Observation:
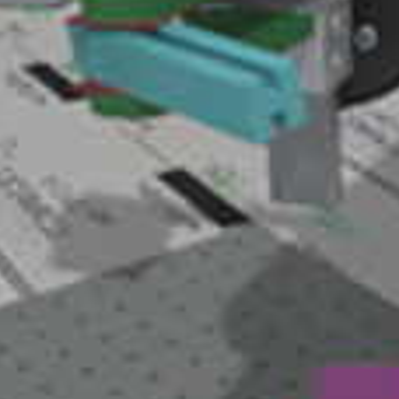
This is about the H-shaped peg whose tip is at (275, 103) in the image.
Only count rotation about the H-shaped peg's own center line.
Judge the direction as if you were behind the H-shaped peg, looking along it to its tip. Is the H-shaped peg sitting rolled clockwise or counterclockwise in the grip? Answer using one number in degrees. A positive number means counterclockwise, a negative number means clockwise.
-10.4

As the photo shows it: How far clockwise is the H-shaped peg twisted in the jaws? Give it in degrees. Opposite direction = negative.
-10.4

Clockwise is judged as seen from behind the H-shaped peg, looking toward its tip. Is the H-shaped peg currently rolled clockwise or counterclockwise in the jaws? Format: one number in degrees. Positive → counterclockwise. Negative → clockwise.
-10.4
